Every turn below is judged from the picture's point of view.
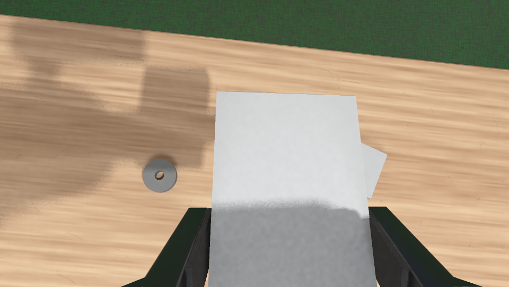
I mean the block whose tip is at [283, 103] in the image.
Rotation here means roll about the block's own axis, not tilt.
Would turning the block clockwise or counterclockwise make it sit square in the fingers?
counterclockwise
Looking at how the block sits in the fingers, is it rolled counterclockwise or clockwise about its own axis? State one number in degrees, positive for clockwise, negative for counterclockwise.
5
